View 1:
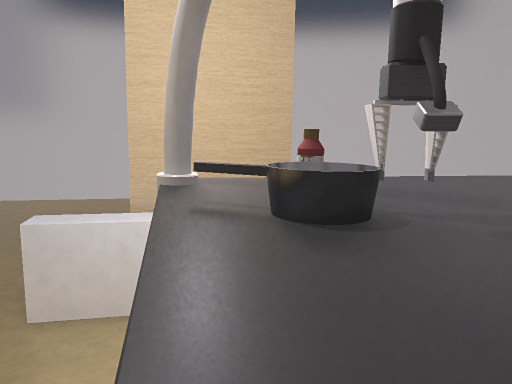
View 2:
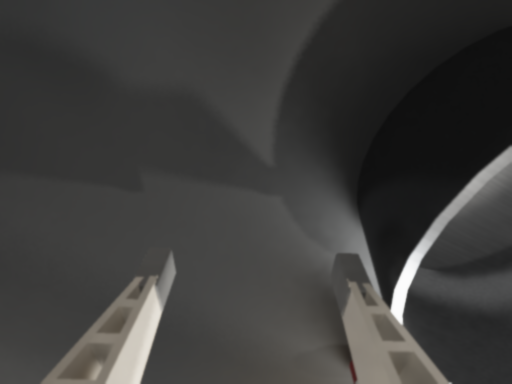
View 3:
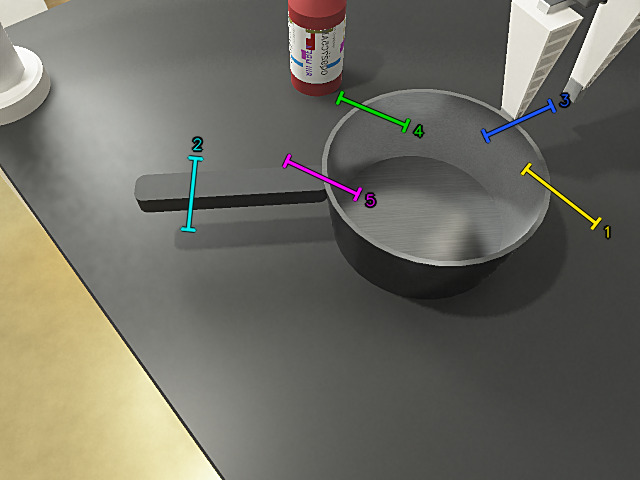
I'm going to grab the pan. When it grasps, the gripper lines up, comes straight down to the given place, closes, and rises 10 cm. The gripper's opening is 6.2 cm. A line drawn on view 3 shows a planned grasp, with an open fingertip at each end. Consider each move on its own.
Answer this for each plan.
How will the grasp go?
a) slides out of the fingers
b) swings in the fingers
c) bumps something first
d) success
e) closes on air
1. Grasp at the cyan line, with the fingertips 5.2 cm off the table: b
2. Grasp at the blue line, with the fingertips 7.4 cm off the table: e
